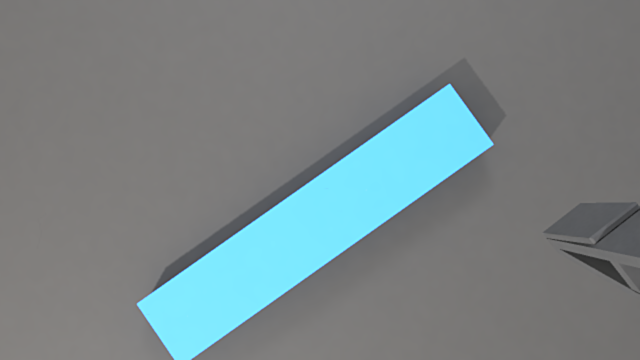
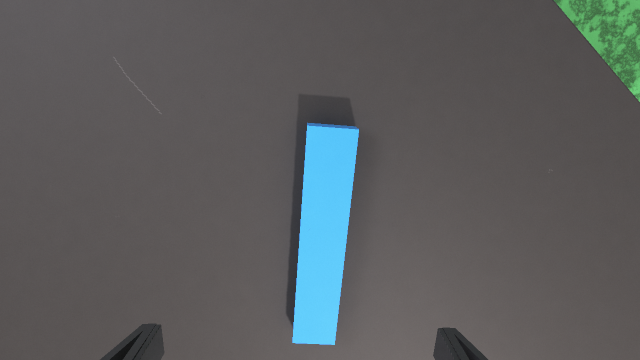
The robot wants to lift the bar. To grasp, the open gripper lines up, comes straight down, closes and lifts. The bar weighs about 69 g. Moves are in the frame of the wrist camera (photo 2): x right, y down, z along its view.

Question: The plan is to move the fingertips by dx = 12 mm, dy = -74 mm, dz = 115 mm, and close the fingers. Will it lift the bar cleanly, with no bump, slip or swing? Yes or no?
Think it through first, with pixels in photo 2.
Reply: Open fingertips: (273, 127) and (389, 131)
Their height above the table: 10 mm
Way in: clear.
The fingers overlap it by 5 mm from their tips.
Width at the pads: 31 mm
Once gripped, the pads press on it head-on.
Weight: about 69 g
Center of mass: (321, 241), 78 mm horizontally from the middle of where it's gripped
The pads can hold that.
Answer: Yes

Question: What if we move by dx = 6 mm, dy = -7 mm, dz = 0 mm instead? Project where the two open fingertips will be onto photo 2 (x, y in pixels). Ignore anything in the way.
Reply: (184, 310) and (455, 314)

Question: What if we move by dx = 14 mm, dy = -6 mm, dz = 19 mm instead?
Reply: (237, 290) and (458, 294)

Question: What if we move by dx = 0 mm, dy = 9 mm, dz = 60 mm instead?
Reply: (228, 291) and (388, 294)
